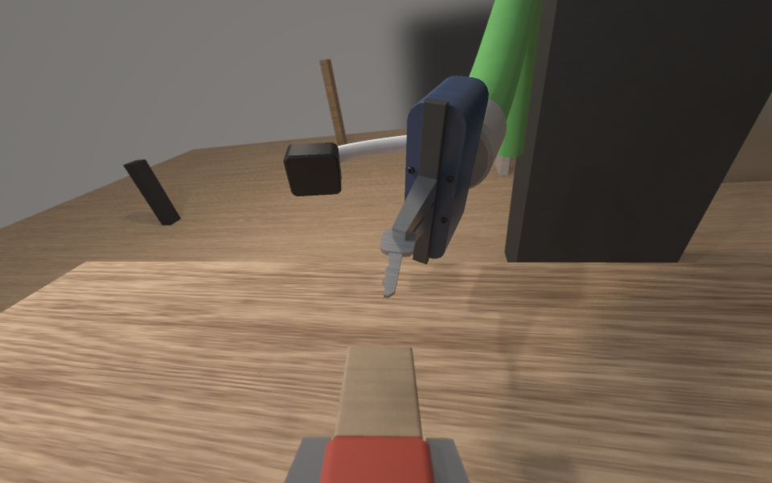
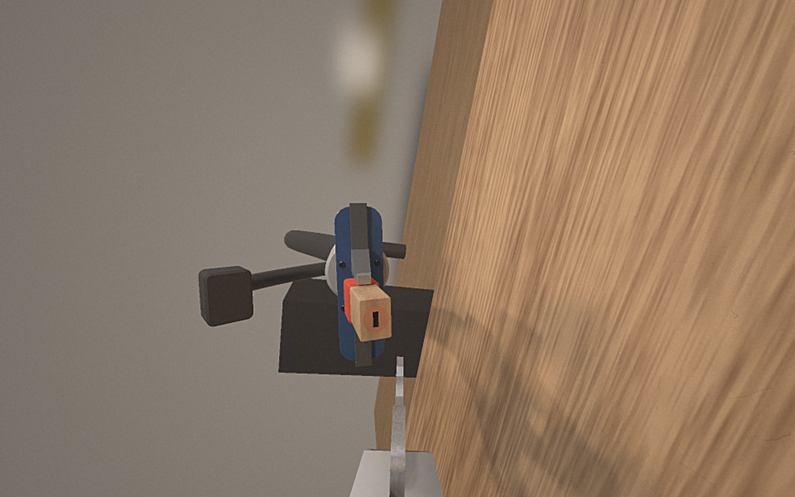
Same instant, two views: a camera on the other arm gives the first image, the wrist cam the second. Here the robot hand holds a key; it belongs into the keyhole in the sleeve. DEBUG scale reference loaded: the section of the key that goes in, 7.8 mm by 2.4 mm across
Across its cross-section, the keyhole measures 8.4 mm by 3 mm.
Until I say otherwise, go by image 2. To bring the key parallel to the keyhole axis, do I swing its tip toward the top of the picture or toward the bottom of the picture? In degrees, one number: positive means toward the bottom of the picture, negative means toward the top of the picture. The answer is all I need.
+11
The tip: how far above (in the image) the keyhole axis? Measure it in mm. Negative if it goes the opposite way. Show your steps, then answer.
Tip at (400,359), keyhole at (375,319)
Gap along the axis ≈ 40.4 mm
Pushed straight in, it lands at (375,323)
Its miss has a component of 4.3 px toward the bottom of the picture
Scale that way ≈ 1.85 px/mm
Offset = 4.3 / 1.85 = 2.3 mm
Answer: -2.3
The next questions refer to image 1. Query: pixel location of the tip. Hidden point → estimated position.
(385,296)
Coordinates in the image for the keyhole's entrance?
(379,363)
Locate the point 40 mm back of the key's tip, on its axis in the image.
(398,240)
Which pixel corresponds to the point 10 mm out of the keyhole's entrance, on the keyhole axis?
(380,342)
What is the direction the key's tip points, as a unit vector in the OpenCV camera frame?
[-0.18, 0.68, -0.71]
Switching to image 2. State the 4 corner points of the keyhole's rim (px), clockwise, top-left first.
(372,311), (378,311), (378,326), (373,327)
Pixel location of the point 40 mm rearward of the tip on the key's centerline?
(397,459)
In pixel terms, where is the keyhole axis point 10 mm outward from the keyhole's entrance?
(380,326)
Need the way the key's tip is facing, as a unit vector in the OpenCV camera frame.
[0.02, -0.29, 0.96]
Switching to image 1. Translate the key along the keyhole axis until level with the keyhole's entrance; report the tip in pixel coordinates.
(386,363)
